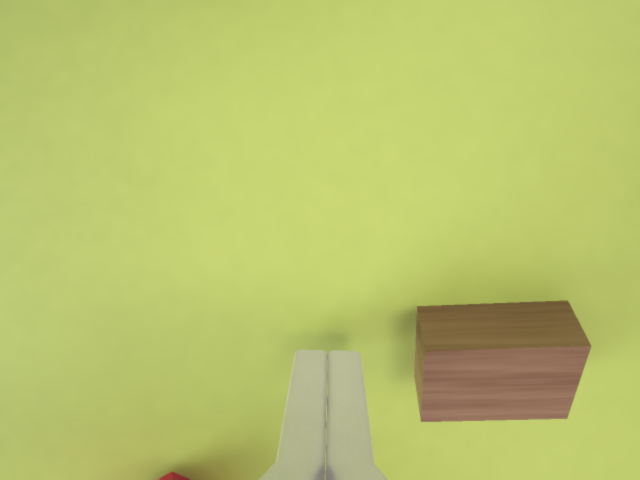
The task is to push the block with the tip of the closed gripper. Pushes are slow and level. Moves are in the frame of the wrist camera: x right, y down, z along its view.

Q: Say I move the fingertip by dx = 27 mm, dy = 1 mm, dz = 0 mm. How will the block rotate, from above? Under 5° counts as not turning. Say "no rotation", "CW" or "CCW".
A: no rotation
